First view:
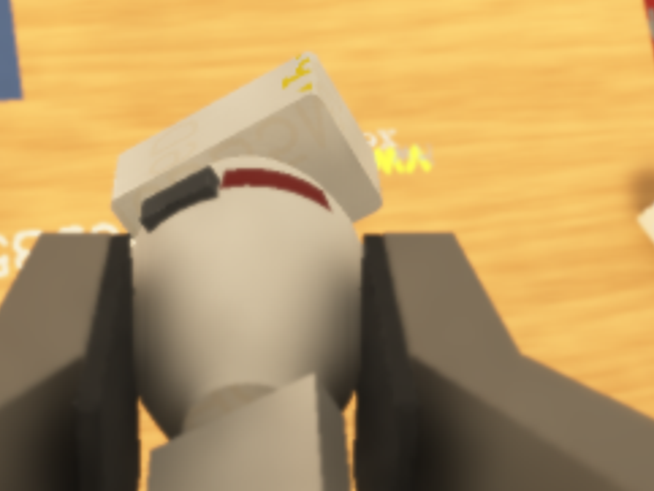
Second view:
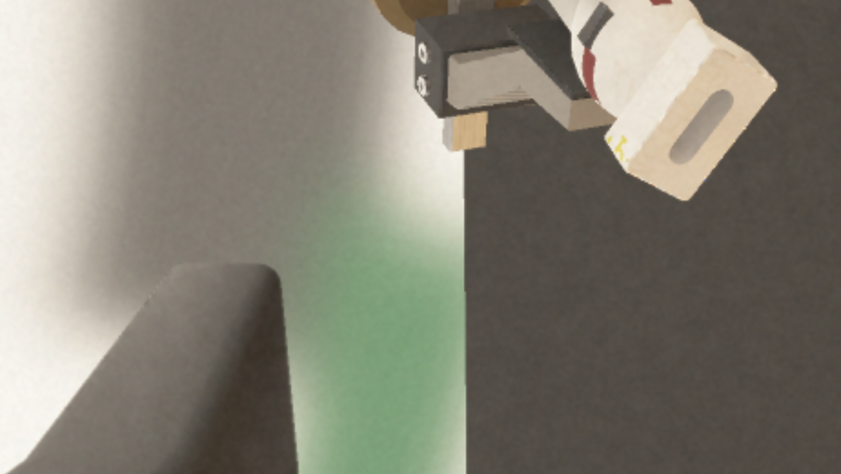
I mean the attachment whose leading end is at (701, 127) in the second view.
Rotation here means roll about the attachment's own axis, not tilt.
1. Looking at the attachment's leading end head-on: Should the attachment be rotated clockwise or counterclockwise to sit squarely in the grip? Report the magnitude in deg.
31° counterclockwise
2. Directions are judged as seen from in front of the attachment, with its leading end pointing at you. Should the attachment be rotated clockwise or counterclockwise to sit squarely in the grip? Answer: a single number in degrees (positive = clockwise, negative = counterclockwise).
-31
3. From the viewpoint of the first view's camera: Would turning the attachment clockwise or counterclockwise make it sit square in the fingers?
Clockwise
